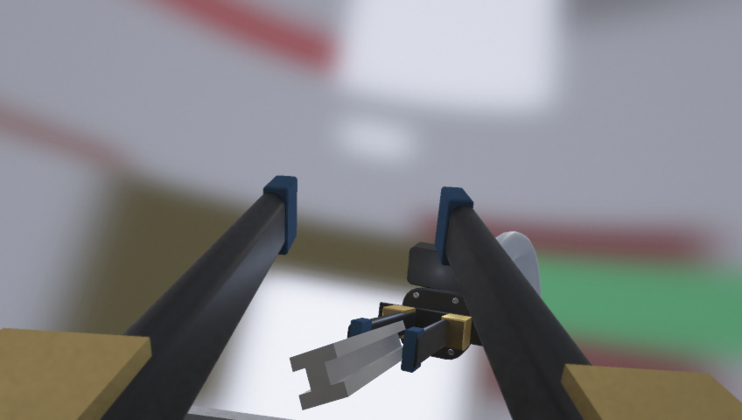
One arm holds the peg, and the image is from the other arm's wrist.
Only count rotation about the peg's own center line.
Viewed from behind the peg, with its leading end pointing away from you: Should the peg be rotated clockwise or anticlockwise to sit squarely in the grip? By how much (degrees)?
26° anticlockwise
